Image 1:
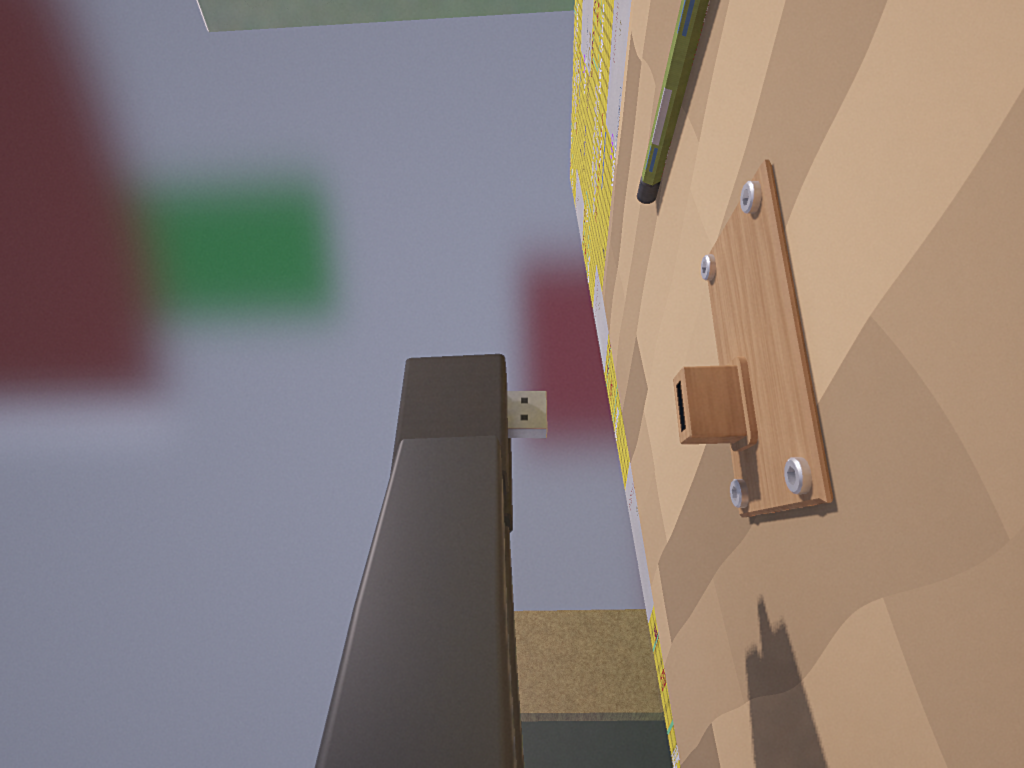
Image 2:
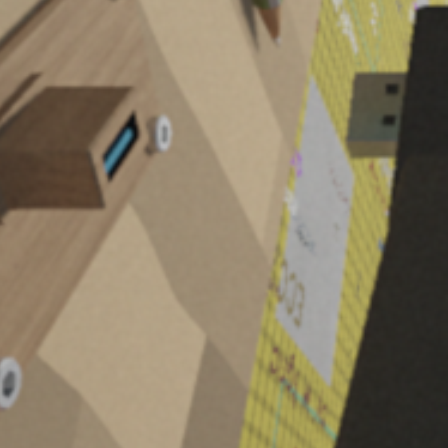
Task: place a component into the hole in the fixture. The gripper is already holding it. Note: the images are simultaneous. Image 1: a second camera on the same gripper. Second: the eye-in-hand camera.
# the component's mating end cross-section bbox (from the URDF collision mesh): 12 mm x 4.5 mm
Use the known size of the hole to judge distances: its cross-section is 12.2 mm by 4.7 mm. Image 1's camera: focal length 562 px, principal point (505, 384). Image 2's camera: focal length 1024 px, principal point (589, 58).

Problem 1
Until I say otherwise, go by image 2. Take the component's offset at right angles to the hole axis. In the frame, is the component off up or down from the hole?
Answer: up

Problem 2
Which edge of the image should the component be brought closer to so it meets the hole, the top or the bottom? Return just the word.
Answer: bottom

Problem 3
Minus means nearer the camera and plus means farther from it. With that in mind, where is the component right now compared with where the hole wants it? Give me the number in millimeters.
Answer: -2 mm

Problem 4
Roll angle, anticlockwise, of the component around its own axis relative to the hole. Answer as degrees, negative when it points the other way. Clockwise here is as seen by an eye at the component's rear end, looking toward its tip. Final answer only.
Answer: +22.2
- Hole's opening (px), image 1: (680, 406)
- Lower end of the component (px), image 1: (546, 414)
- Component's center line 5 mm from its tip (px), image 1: (527, 414)
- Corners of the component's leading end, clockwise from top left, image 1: (546, 390), (547, 428), (547, 438), (546, 400)
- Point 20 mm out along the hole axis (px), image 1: (598, 408)
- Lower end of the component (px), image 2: (351, 115)
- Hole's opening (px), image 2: (122, 145)
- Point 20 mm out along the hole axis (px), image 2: (265, 144)
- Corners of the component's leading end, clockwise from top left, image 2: (353, 71), (357, 90), (349, 159), (344, 141)
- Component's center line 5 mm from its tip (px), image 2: (387, 114)
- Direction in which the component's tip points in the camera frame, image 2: [-1.00, 0.01, -0.05]
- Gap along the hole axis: 33 mm
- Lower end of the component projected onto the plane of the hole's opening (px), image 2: (115, 116)
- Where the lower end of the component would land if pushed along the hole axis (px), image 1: (676, 410)

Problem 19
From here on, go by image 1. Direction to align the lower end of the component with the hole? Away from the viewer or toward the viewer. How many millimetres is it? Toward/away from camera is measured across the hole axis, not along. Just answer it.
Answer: Toward, 5 mm

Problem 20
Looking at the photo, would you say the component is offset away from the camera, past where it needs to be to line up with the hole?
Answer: Yes
